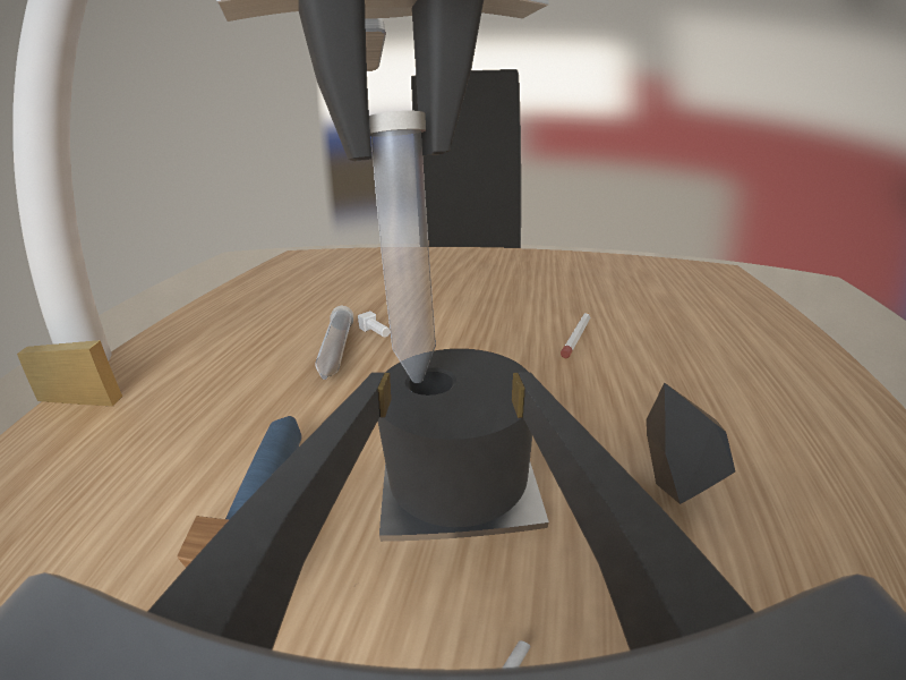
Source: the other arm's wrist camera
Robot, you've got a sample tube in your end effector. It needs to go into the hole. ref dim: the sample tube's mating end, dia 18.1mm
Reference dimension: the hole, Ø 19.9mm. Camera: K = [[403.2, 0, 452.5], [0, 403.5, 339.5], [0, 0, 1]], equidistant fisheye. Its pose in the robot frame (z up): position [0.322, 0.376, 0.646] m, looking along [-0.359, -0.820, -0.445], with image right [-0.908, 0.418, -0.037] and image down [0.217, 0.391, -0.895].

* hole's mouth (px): (430, 380)
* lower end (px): (417, 380)
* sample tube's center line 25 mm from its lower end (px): (412, 326)
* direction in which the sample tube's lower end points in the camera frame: [0.05, 0.91, 0.40]
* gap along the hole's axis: 2 mm
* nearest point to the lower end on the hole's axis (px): (430, 377)
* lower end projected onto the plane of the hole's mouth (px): (418, 383)
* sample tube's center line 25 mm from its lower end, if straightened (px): (412, 327)
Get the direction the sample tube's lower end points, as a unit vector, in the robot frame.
[0.00, 0.05, -1.00]
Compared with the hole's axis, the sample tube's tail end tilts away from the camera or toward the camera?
away
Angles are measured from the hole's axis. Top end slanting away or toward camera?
away
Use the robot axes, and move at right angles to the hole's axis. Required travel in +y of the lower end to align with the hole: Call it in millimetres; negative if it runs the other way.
0
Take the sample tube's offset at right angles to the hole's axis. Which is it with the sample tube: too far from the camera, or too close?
Too close to the camera, 2 mm.
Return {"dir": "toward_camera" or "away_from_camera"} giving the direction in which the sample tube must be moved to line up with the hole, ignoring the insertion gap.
{"dir": "away_from_camera"}
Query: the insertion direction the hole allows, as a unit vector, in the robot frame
[0.00, 0.00, -1.00]
